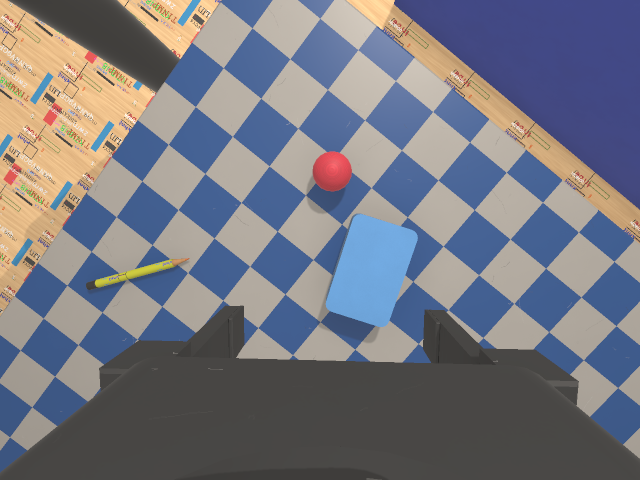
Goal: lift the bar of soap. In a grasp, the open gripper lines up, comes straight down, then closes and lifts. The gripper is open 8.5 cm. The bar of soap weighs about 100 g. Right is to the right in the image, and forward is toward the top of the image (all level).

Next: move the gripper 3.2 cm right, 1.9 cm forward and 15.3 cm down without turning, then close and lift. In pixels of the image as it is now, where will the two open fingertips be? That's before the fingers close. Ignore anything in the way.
[322, 246] and [417, 247]

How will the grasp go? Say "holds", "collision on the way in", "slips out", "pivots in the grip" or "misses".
holds

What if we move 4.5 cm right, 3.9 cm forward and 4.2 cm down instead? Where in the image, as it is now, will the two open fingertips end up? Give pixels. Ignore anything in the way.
[337, 236] and [486, 238]

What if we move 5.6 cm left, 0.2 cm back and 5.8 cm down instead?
[182, 296] and [312, 298]

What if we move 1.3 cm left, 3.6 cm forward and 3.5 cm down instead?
[236, 242] and [385, 244]

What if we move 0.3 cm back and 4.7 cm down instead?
[264, 303] and [403, 306]
